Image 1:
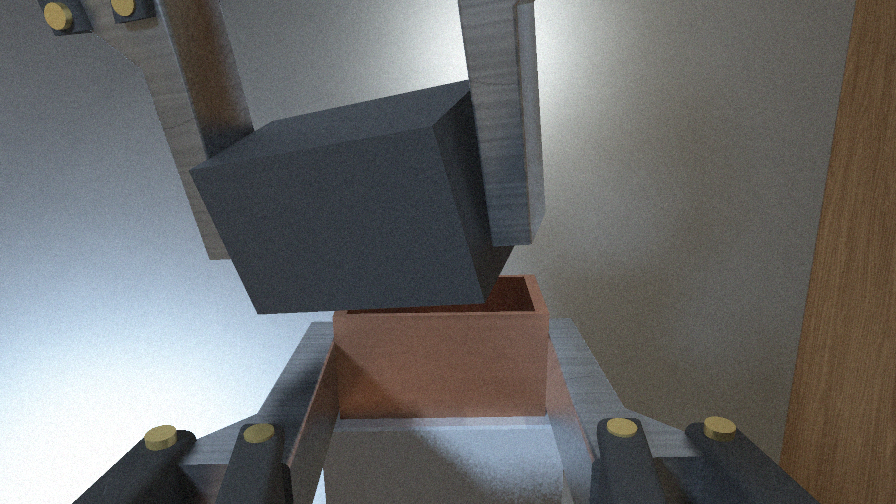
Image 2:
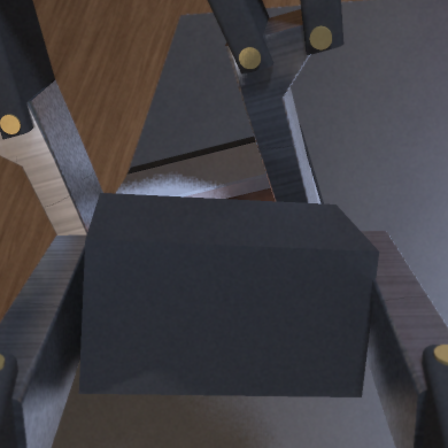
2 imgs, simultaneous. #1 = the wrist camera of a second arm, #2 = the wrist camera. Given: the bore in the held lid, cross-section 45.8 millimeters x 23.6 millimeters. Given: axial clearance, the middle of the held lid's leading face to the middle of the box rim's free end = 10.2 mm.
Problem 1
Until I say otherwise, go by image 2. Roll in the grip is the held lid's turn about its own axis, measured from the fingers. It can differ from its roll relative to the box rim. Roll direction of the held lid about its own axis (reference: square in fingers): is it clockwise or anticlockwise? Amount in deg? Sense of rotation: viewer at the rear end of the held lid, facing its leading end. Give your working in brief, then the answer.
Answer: Across its leading end, its midline runs from (97, 256) to (329, 264)
Square in the fingers, that would run from (97, 265) to (329, 255)
So it's rolled about 5° clockwise
So: 5° clockwise

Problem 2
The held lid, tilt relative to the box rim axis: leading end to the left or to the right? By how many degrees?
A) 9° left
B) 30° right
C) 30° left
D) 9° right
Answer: A

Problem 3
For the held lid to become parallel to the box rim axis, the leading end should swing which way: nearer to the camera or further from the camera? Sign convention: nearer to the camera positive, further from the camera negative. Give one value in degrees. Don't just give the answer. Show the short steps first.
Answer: Leading end at (215, 260)
30 mm back along its center line: (229, 318)
If it were straight, that would be at (191, 347)
The difference has a component of 34.0 px nearer to the camera
At about 4.77 px/mm, that's 34.0 / 4.77 = 7.1 mm
Its rear end leans asin(7.1 / 30) = 14° that way, so its leading end points further from the camera
So: 14

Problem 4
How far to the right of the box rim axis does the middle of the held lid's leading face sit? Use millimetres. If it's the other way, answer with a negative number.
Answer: 1.4

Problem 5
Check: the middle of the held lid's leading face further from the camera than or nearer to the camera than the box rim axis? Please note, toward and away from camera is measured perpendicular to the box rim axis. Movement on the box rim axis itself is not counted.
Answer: nearer

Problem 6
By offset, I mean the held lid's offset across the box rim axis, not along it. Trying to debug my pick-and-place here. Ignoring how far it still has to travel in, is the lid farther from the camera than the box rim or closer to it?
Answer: Closer

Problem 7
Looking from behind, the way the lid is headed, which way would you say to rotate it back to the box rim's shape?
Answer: Counterclockwise.

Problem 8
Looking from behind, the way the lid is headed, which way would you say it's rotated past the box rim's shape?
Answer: Clockwise.
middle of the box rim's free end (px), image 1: (441, 294)
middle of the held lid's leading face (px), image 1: (391, 272)
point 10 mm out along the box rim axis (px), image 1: (440, 252)
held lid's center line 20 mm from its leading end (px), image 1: (358, 181)
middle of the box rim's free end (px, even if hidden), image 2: (199, 294)
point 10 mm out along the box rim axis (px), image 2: (191, 318)
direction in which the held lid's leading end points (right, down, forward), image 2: [-0.12, -0.20, 0.97]
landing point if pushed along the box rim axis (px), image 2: (222, 237)
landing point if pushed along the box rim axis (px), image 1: (393, 318)

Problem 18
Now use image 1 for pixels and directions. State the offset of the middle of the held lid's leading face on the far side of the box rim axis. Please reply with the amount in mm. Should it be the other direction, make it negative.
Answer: -12.4

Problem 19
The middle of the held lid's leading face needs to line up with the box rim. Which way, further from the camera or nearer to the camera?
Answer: further
